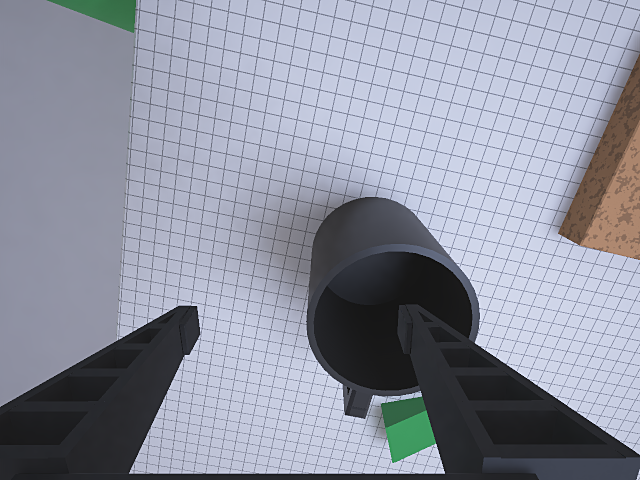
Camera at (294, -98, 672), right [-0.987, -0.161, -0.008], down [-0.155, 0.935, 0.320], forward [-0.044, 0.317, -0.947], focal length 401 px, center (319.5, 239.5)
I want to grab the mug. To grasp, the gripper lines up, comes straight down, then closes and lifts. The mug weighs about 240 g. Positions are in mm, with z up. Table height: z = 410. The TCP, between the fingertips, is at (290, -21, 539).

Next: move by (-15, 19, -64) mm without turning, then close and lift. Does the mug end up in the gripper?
Yes

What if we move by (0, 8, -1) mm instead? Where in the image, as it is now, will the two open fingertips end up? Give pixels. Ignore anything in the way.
(199, 335) and (392, 334)

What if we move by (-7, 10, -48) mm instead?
(240, 290) and (390, 289)
